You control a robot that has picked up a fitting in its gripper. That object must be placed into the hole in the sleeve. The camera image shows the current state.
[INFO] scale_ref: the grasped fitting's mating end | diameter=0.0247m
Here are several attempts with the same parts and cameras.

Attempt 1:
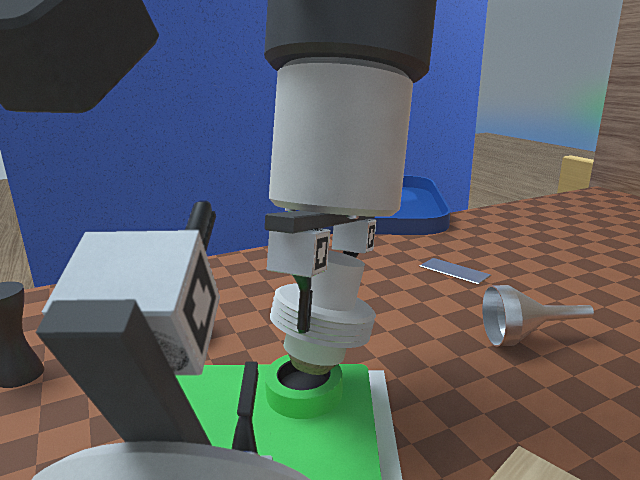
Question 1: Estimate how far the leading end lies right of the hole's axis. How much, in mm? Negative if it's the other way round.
3.4
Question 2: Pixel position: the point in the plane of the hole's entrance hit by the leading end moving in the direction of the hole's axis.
(310,374)
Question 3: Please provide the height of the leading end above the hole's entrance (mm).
5.4 mm

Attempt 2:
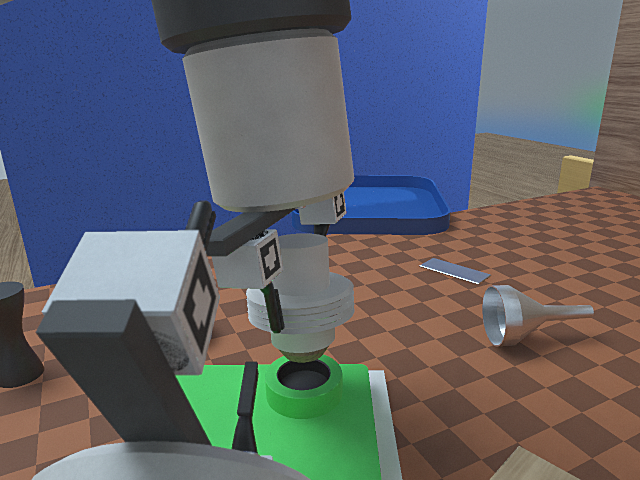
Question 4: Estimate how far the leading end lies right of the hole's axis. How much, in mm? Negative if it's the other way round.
0.6
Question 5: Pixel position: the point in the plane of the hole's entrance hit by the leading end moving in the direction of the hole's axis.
(305,378)
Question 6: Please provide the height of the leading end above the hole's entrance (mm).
14.3 mm

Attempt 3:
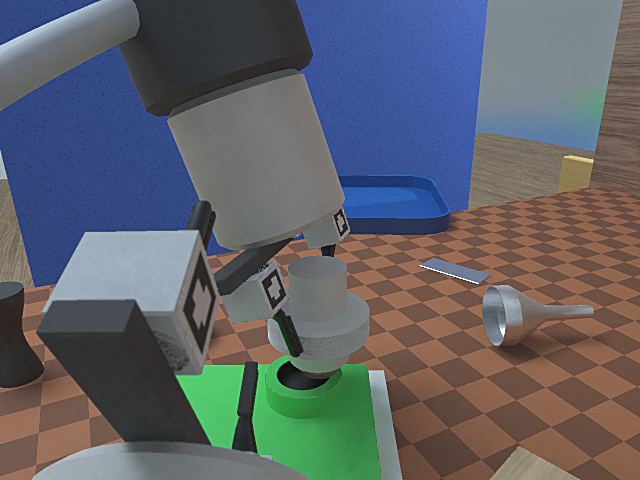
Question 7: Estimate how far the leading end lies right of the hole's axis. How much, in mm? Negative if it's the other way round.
7.9
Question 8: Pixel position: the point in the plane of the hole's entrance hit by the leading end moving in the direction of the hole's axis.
(319,367)
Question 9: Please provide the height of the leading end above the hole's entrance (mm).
0.2 mm

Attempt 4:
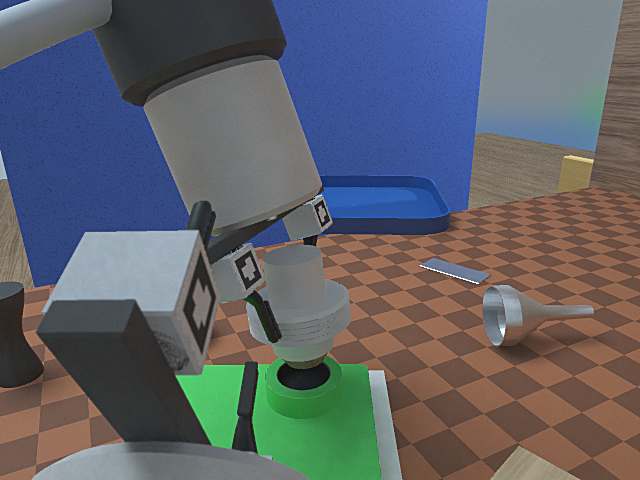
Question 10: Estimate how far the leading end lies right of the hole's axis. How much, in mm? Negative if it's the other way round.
1.1
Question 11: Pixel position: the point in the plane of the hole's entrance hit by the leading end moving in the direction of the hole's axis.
(305,368)
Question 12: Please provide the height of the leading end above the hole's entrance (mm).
5.8 mm

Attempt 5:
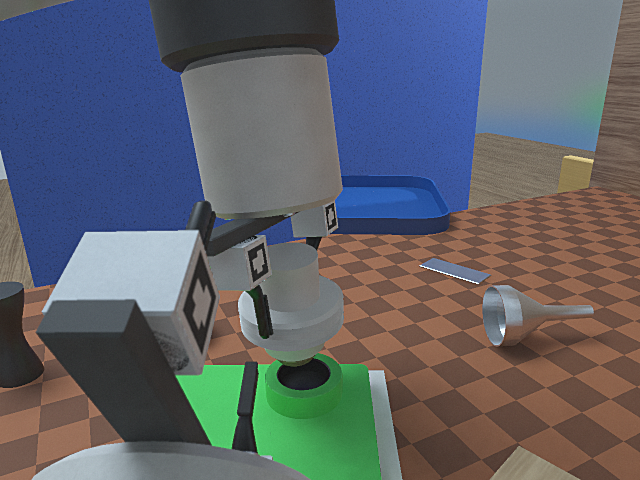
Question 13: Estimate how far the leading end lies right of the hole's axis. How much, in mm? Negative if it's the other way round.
-3.6
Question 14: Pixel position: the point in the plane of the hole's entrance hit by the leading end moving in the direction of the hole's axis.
(296,367)
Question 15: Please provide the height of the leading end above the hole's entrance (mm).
7.8 mm
